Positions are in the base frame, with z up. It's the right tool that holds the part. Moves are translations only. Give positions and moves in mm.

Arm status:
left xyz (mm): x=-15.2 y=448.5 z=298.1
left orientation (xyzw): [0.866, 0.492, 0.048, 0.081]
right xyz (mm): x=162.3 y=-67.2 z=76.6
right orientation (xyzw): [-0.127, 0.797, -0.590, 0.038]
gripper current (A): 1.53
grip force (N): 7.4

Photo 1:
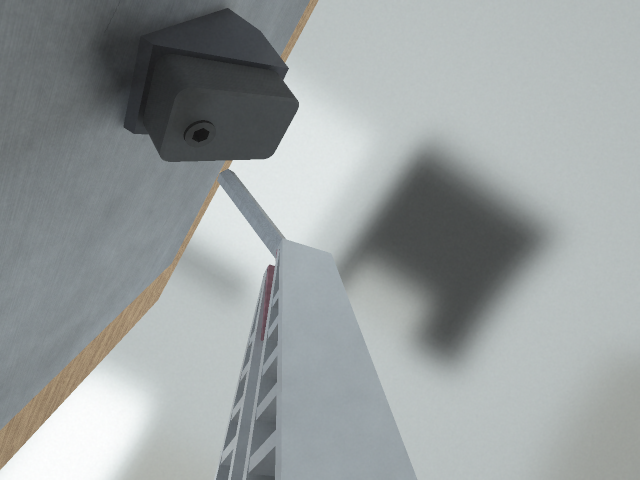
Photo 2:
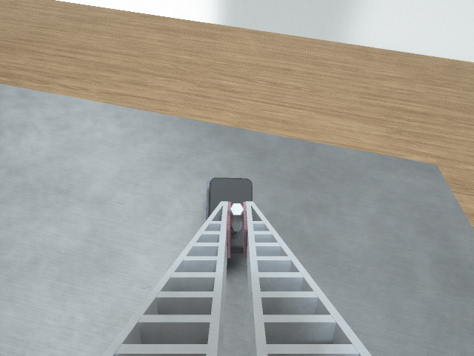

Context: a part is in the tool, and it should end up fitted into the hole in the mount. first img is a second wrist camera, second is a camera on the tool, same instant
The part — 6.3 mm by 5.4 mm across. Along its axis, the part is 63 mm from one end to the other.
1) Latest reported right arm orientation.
[-0.127, 0.797, -0.590, 0.038]

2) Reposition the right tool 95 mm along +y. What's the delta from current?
x=0.0 y=95.0 z=0.0
